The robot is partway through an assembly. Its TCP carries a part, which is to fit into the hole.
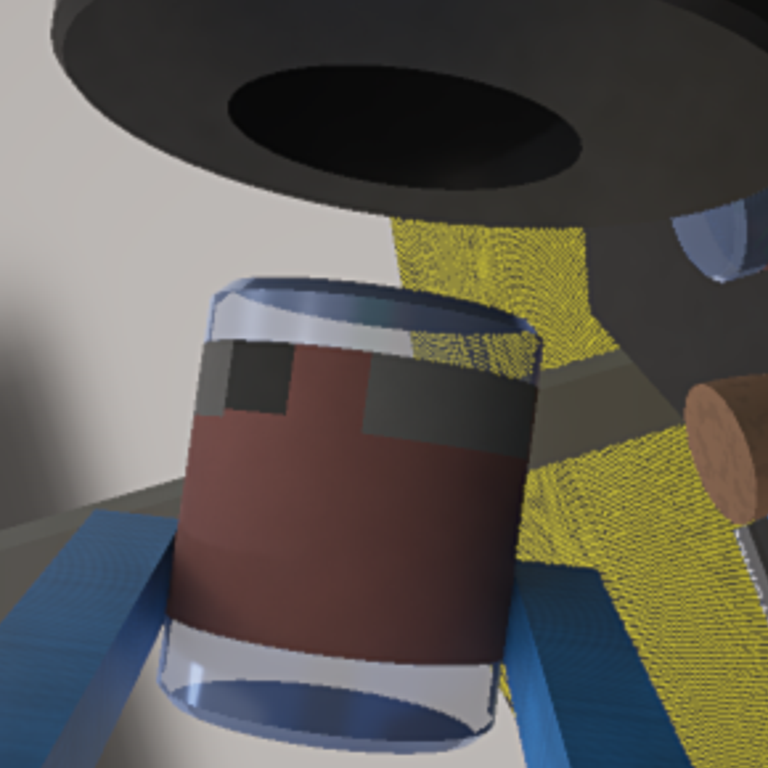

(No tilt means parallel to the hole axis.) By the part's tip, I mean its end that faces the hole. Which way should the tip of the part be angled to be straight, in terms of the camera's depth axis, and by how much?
Away from the camera, 3°

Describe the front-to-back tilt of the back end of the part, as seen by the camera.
Leaning away from the camera

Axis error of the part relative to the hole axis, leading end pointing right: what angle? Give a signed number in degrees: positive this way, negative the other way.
1

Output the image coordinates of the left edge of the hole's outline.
[228, 114]

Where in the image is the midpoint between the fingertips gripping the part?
[342, 574]

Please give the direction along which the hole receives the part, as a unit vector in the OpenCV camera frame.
[0.12, -0.99, 0.08]

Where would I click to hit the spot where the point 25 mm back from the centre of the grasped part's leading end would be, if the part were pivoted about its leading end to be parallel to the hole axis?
[355, 495]

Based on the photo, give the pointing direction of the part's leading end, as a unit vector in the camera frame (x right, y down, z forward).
[0.13, -0.99, 0.03]

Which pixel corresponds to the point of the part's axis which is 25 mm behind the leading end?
[353, 495]

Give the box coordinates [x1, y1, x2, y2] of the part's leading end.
[229, 276, 529, 335]

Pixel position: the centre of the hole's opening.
[403, 136]

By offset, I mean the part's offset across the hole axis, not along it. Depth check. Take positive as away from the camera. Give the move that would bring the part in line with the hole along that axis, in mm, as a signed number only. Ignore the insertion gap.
-6.8

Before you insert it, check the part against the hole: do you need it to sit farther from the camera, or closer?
Closer

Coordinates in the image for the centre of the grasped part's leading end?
[378, 308]

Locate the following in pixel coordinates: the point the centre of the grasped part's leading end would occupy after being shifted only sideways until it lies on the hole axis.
[383, 299]

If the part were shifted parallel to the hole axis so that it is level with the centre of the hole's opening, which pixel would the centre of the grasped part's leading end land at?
[398, 152]
